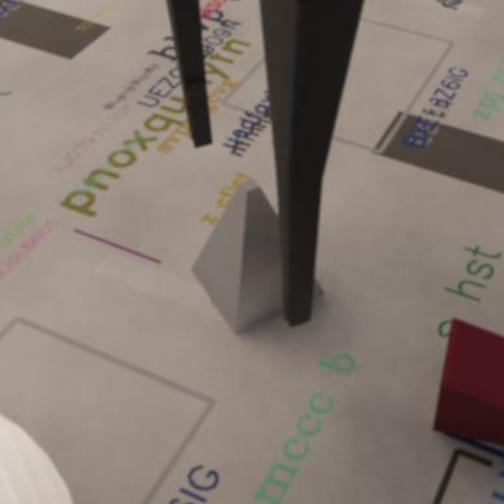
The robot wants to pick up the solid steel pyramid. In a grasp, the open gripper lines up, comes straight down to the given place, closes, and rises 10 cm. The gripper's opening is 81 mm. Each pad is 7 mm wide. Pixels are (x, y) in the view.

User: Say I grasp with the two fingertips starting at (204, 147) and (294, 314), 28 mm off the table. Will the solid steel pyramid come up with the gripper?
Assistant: Yes.
